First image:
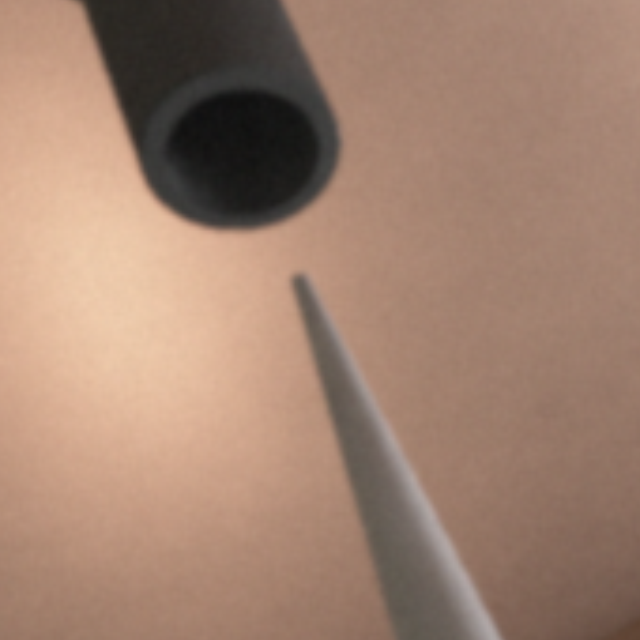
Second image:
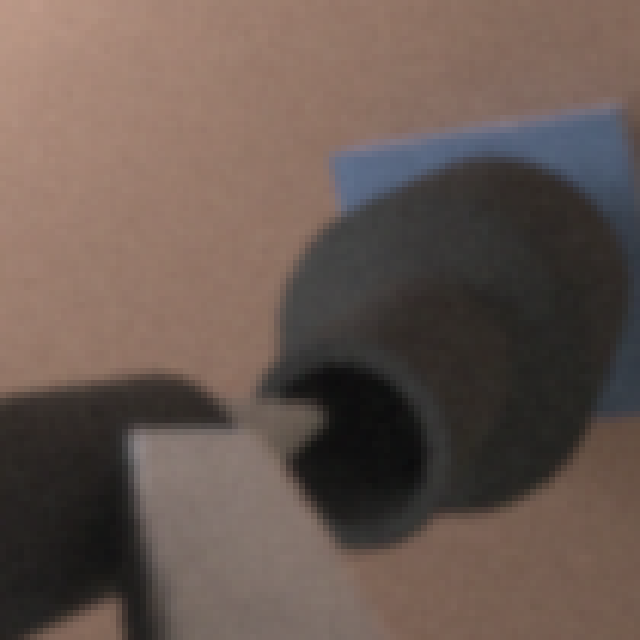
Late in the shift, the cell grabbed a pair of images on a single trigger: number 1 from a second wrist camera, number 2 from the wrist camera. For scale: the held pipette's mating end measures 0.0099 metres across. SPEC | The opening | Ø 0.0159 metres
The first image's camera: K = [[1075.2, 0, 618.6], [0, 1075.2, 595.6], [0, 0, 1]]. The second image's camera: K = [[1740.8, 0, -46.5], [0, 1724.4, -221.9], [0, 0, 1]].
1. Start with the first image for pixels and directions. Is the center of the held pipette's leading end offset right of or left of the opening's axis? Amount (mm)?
right, 0.4 mm
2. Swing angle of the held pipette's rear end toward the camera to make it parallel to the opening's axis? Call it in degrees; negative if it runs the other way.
7
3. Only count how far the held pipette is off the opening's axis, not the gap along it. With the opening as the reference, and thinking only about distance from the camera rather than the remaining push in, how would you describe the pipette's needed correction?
Closer to the camera
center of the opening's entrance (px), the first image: [244, 156]
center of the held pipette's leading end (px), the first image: [299, 279]
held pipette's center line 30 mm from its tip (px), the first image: [399, 526]
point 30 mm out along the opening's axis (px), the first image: [332, 371]
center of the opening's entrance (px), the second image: [347, 444]
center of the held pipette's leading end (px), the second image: [311, 417]
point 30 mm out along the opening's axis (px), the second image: [276, 520]
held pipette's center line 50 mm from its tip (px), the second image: [154, 467]
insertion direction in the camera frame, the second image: [0.40, 0.13, 0.91]
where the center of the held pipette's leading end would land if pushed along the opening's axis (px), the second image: [340, 391]
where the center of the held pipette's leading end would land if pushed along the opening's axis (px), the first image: [263, 191]
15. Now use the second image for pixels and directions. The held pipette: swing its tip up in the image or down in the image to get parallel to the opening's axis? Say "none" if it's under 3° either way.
up
